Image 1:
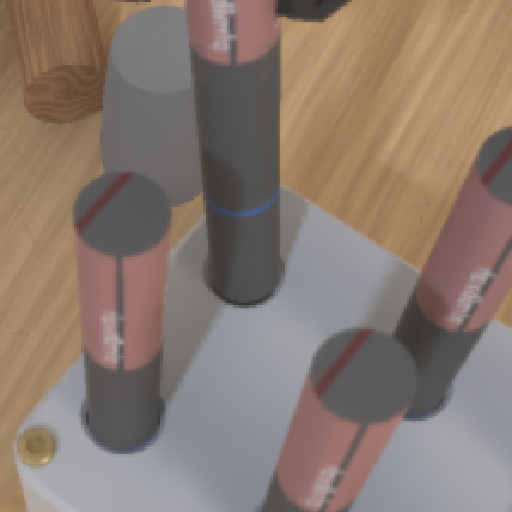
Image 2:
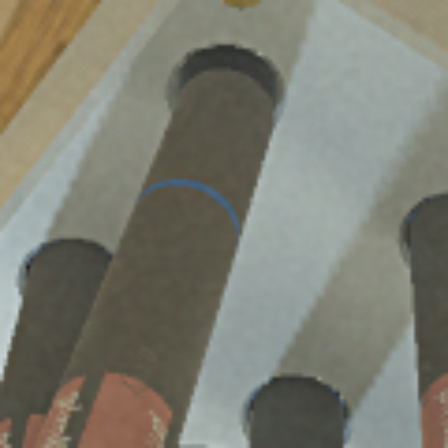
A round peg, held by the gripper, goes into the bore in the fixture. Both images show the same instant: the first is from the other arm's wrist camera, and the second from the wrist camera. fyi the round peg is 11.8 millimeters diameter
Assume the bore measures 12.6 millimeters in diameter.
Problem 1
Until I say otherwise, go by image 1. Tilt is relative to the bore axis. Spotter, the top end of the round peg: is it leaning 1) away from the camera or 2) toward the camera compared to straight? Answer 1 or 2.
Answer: 1
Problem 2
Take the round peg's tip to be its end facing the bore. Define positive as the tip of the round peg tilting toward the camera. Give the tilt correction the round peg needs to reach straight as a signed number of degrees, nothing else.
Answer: -2.0
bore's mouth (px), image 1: [243, 271]
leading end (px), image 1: [245, 272]
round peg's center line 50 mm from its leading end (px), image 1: [236, 67]
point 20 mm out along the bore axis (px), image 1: [255, 207]
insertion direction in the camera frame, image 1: [0.04, 0.35, 0.94]
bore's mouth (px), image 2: [226, 94]
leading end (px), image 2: [226, 113]
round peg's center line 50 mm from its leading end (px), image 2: [131, 379]
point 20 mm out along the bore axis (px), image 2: [215, 193]
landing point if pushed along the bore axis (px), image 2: [226, 105]
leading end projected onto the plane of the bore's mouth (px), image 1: [244, 278]
